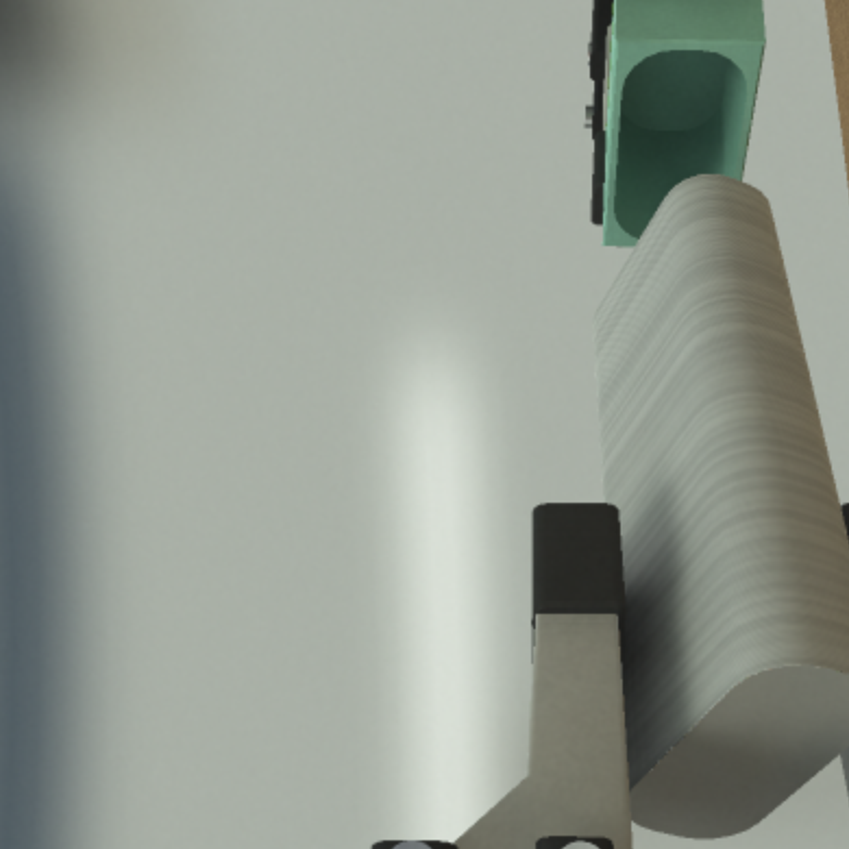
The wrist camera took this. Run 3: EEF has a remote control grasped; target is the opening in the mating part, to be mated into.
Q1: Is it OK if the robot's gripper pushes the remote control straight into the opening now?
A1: Not yet. Swing the remote control's rear end 4° left and 6° away from the camera, pivoting on its tip. Roll it 24° counterclockwise, as seen from its rear end. Shift the remote control 7 mm towards the camera. Then push it straight in.
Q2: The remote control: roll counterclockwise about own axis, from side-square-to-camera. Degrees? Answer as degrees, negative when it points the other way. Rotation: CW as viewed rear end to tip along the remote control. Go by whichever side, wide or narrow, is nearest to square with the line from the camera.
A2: -35
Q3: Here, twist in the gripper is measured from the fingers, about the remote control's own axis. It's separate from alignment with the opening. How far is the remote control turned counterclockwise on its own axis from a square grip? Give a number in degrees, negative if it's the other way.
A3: -24
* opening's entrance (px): [677, 154]
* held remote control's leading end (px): [678, 272]
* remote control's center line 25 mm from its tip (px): [694, 388]
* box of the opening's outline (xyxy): [614, 50, 747, 243]
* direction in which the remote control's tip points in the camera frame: [0.02, -0.72, 0.69]
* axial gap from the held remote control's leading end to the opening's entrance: 18 mm
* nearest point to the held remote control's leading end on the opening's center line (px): [678, 235]
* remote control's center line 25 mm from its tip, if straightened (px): [680, 402]
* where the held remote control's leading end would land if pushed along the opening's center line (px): [677, 191]
